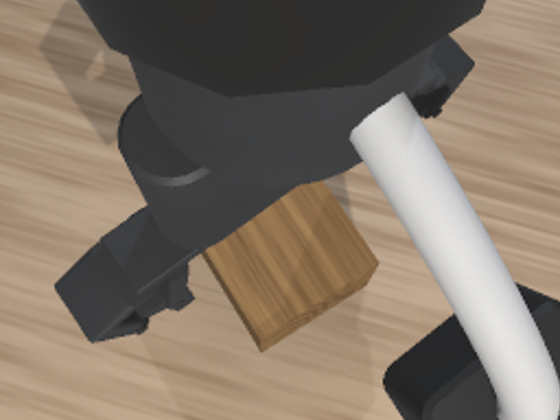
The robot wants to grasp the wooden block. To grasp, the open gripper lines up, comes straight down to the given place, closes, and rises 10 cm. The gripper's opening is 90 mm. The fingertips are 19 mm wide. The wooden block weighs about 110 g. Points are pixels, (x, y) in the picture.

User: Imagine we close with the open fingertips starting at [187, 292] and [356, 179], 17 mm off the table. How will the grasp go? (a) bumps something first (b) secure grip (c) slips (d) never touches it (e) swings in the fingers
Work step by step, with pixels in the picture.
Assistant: Way in: clear.
The fingers overlap it by 30 mm from their tips.
Width at the pads: 56 mm
Once gripped, the pads press on it head-on.
Weight: about 110 g
Center of mass: [271, 239], 3 mm horizontally from the middle of where it's gripped
The pads can hold that.
Answer: b
